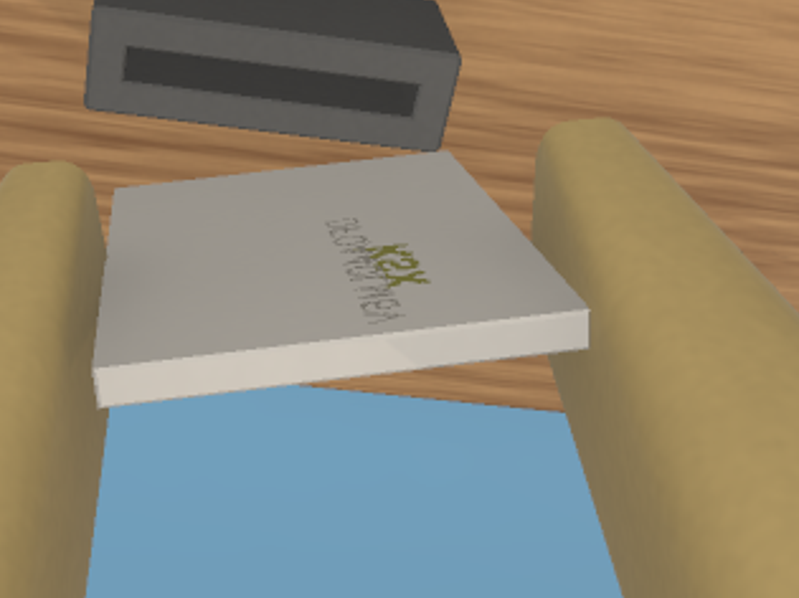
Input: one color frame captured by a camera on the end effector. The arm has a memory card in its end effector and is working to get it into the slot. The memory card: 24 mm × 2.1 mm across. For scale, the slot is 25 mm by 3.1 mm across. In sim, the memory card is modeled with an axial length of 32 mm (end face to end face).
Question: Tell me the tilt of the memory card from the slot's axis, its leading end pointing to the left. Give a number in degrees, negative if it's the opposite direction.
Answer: 4

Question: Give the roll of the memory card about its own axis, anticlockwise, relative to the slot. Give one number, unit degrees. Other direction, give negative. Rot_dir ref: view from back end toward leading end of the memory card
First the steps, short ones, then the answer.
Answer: Across its leading end, its midline runs from [116, 201] to [447, 163]
Matched to the slot, that would run from [115, 163] to [445, 201]
So it's rolled about 14° anticlockwise
Final answer: 14

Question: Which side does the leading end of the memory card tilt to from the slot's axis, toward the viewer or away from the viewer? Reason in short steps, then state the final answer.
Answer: If it were straight, the memory card would be seen about 28° from end-on
It's seen about 16° from end-on
Its back end leans 28 - 16 = 12° toward the viewer, so its leading end points away from the viewer
Final answer: Away

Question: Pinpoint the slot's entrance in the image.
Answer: [272, 83]

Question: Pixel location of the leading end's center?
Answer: [283, 182]

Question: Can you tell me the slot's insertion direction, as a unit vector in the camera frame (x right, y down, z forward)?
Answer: [-0.03, -0.52, 0.85]

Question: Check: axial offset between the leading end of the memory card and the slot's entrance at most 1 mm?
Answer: No

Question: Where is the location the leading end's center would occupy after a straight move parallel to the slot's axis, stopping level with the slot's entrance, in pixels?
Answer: [272, 79]

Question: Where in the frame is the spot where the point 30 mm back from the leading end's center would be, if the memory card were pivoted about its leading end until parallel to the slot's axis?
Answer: [310, 454]
